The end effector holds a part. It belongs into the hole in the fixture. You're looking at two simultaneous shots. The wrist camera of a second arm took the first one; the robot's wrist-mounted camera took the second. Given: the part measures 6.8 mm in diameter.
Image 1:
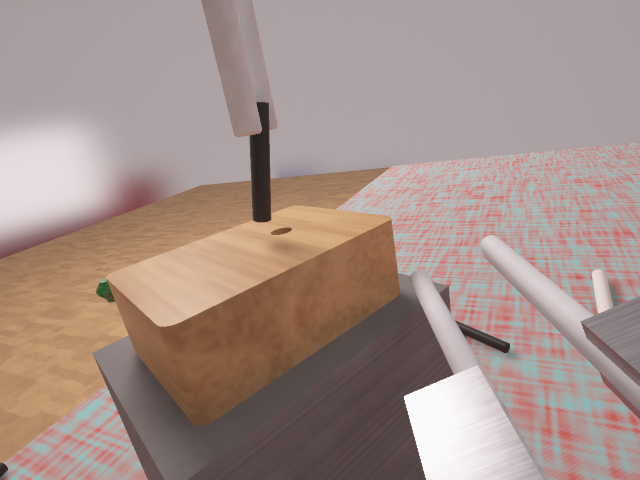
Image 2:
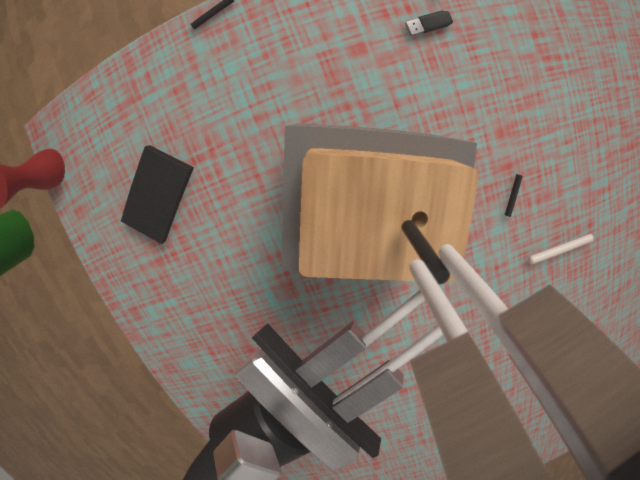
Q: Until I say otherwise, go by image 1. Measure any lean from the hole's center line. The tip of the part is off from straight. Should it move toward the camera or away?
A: toward
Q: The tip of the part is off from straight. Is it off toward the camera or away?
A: away
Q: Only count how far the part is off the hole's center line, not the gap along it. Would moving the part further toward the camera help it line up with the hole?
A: No
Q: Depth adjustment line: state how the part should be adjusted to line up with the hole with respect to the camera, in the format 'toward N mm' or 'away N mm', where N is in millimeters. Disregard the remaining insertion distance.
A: away 5.3 mm
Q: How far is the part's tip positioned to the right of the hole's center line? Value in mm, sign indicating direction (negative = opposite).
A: -6.0
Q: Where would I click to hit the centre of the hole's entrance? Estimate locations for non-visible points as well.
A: (281,231)
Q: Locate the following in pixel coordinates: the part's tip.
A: (262,219)
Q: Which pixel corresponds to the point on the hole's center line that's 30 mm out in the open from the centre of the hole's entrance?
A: (264,153)
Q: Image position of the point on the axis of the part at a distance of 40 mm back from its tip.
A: (258,104)
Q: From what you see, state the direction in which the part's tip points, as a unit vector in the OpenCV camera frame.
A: [-0.03, 0.93, 0.37]
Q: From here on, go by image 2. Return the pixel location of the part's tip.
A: (407,226)
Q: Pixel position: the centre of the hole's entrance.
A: (419,219)
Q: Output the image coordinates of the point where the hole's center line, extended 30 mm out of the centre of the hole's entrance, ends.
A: (439,240)
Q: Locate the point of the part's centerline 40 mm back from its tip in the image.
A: (441,276)
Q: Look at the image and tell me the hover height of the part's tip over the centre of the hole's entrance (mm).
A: 7.6 mm
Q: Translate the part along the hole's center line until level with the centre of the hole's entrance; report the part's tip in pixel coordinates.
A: (404,221)
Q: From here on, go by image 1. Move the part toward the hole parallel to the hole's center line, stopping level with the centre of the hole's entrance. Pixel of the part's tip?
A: (266,238)
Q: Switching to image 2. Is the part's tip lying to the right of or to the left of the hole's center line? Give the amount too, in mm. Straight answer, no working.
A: Left, 8.0 mm
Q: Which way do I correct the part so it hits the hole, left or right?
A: right
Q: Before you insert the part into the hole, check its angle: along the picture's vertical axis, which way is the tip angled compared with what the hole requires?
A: Up
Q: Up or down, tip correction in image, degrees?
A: Down 10°
